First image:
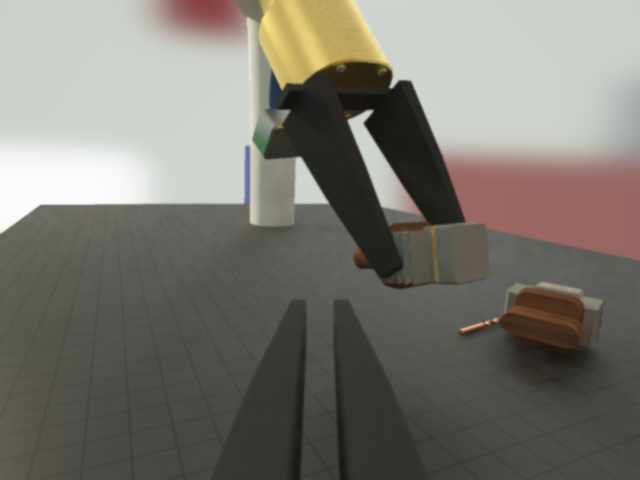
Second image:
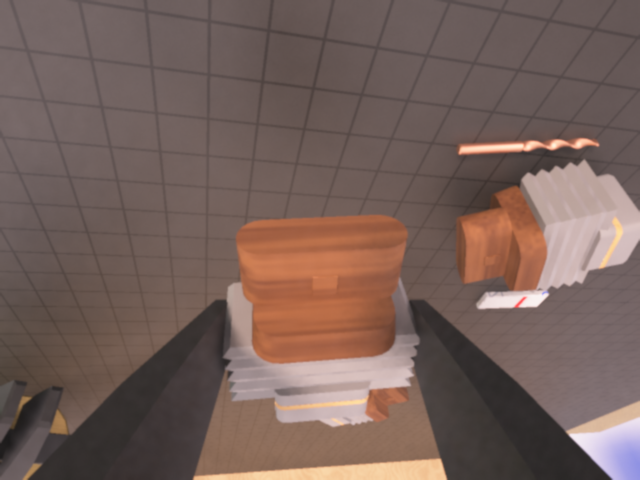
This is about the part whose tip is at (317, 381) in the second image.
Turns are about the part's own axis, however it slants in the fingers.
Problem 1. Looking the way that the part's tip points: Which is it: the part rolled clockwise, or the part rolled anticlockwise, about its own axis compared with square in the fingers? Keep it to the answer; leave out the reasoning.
Anticlockwise
